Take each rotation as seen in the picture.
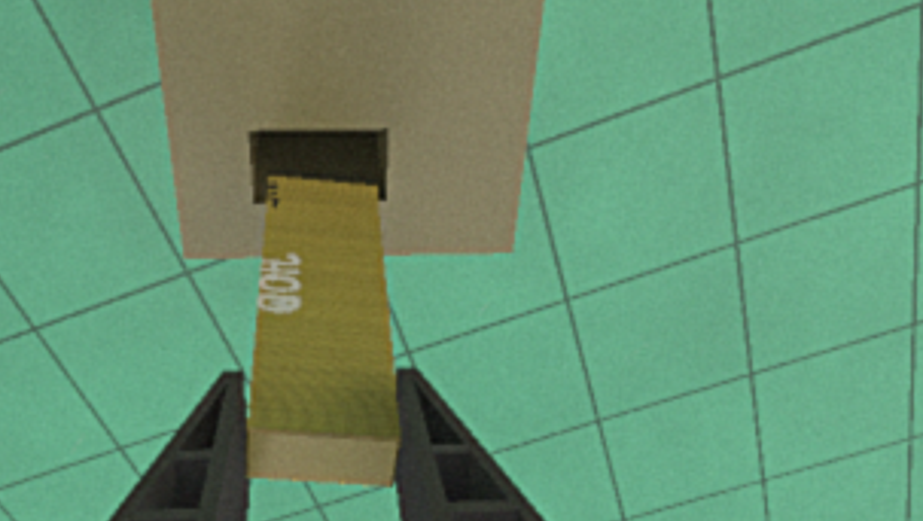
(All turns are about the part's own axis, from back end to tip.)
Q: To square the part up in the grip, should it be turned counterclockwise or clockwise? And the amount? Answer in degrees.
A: 6 deg counterclockwise
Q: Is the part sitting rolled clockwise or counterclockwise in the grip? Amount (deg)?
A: 6 deg clockwise
